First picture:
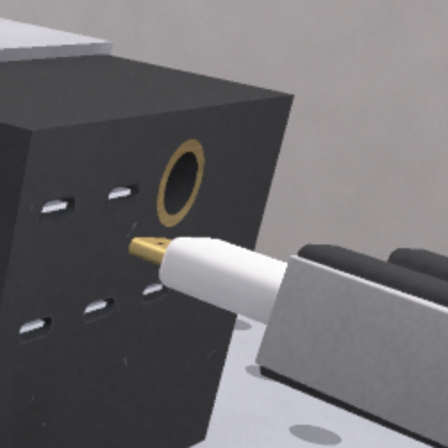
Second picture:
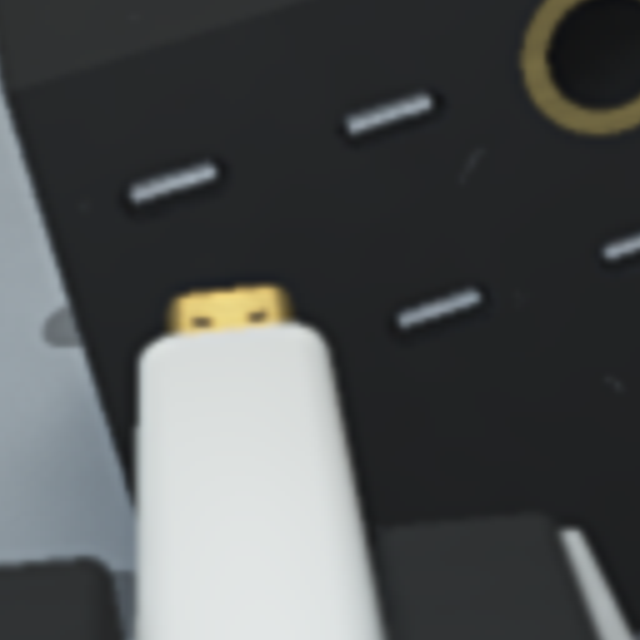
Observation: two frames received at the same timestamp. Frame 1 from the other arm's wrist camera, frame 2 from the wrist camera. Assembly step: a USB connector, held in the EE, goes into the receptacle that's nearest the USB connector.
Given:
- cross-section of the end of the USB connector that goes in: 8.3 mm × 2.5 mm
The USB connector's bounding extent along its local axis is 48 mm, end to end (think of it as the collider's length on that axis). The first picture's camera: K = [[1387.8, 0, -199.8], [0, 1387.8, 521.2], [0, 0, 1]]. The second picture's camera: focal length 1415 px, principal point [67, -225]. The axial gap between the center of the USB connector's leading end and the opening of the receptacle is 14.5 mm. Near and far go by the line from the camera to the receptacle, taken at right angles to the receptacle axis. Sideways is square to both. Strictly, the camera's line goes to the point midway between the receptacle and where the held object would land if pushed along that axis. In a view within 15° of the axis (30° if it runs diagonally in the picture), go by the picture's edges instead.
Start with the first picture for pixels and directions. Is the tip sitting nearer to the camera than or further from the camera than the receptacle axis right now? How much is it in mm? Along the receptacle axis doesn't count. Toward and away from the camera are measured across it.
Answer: Further, 1 mm
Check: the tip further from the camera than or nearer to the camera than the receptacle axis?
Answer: Further
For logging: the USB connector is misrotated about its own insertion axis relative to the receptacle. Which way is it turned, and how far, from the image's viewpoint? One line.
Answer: clockwise 6 degrees
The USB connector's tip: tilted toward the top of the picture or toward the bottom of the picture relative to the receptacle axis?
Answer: Up
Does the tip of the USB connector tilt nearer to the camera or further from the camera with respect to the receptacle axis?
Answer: Further
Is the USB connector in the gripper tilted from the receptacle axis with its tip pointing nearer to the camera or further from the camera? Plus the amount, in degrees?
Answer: Further, 10°
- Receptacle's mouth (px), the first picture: [58, 209]
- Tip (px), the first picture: [147, 246]
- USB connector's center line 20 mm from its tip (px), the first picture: [269, 290]
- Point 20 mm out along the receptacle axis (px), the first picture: [184, 246]
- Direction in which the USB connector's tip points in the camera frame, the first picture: [-0.60, -0.42, 0.68]
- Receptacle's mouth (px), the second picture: [175, 188]
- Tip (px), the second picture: [229, 306]
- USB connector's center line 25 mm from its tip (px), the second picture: [255, 601]
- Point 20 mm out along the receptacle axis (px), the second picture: [236, 335]
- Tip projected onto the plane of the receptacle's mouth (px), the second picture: [186, 203]
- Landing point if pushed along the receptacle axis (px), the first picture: [58, 219]
